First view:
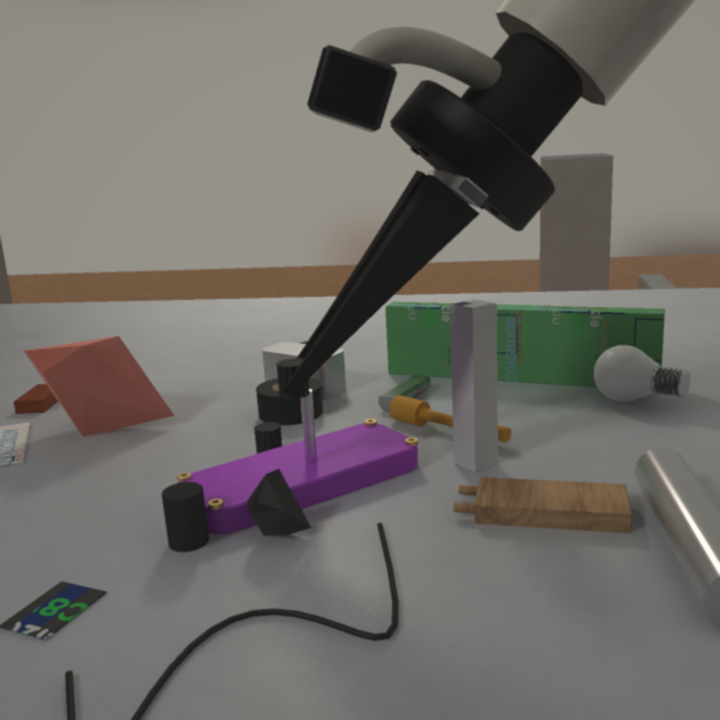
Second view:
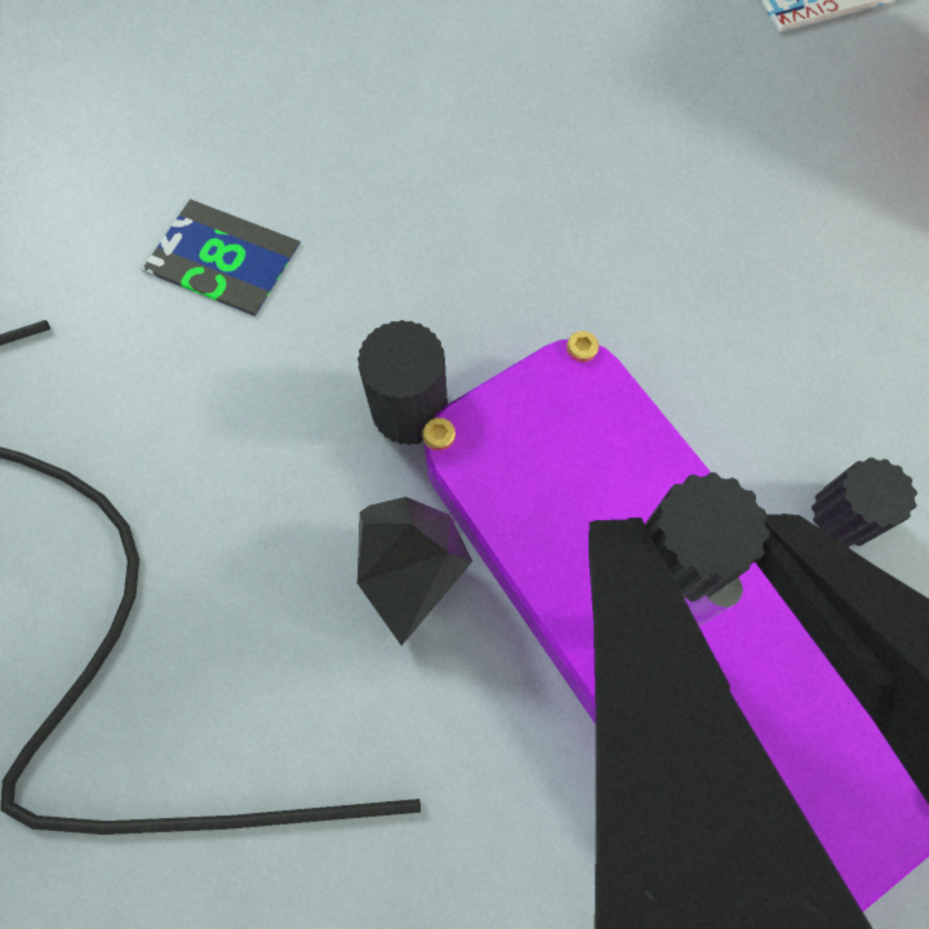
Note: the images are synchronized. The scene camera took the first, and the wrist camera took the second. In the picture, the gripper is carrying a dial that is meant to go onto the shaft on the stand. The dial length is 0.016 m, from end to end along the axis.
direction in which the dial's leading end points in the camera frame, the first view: [0.06, 0.96, 0.28]
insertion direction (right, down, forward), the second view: [0.00, 0.35, 0.94]
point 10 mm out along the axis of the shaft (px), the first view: [304, 371]

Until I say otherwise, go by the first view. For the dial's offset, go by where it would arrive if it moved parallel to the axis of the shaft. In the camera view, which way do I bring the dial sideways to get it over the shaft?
To the right

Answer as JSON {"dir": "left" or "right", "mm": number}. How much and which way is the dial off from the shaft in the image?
{"dir": "left", "mm": 5.6}
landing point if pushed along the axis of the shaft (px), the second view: [683, 554]
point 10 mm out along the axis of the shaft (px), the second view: [744, 572]

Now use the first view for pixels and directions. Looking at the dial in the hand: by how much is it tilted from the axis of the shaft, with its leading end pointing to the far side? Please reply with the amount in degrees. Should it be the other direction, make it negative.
0
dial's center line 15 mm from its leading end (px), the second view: [711, 526]
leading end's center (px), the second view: [683, 553]
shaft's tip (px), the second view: [723, 587]
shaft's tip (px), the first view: [305, 390]
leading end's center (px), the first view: [294, 394]

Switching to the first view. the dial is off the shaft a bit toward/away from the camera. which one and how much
toward, 5.0 mm

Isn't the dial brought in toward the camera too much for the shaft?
Yes
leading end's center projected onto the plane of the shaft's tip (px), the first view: [294, 394]
